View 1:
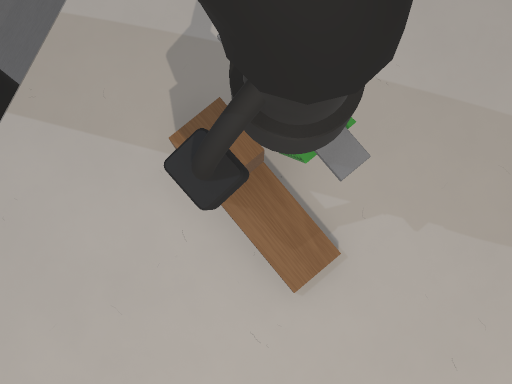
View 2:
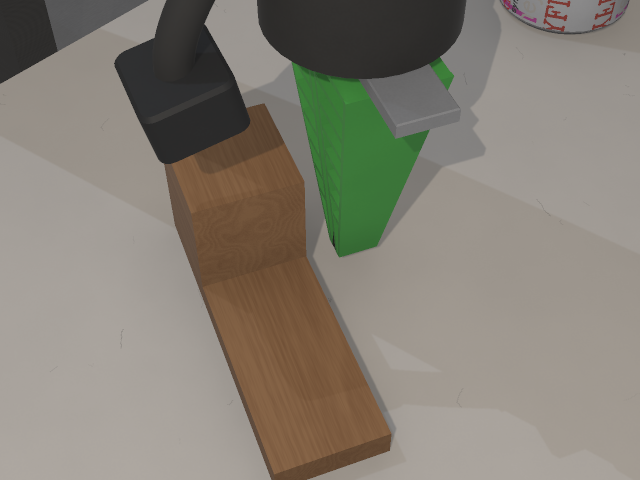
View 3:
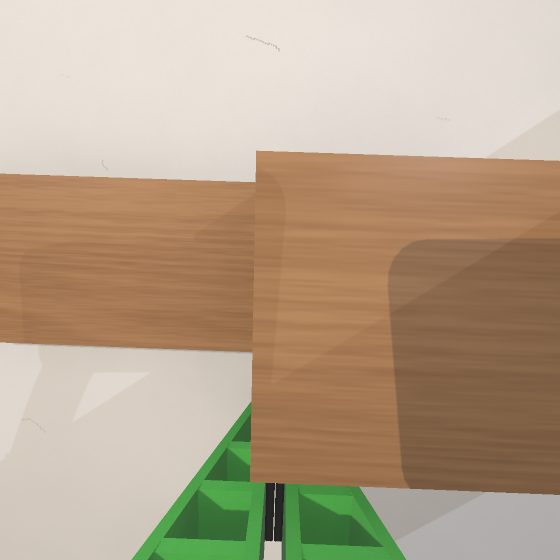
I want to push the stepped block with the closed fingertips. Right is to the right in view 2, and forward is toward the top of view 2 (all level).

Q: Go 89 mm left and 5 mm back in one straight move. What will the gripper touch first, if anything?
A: The stepped block
